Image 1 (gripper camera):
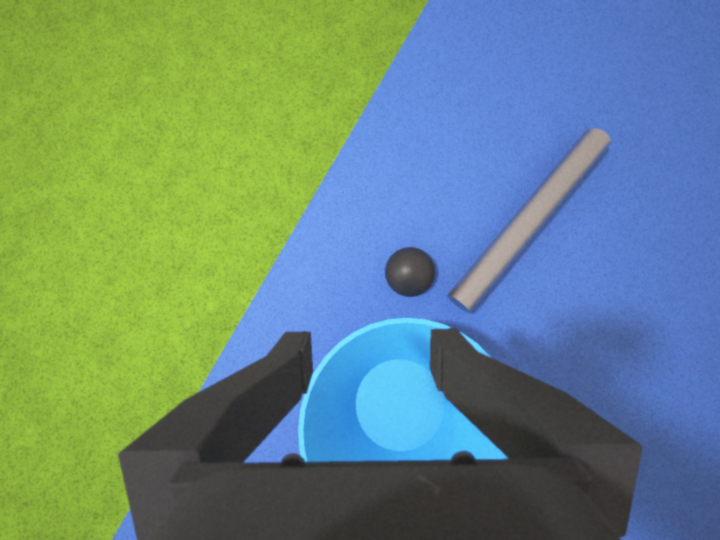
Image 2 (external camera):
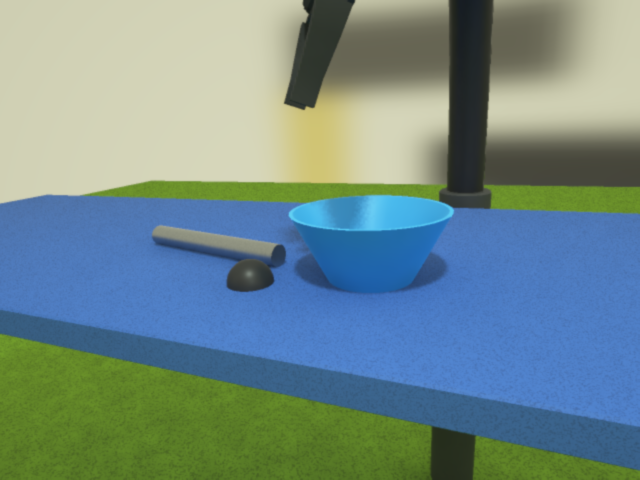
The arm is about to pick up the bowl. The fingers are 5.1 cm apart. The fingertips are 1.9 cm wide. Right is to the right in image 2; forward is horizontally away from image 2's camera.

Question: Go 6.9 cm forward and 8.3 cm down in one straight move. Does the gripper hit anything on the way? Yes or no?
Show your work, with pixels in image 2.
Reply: Path of the gripper's tip: [297, 105] to [305, 191]
Height above the table: 16.7 cm to 8.4 cm
Nothing is in the way.
Answer: No
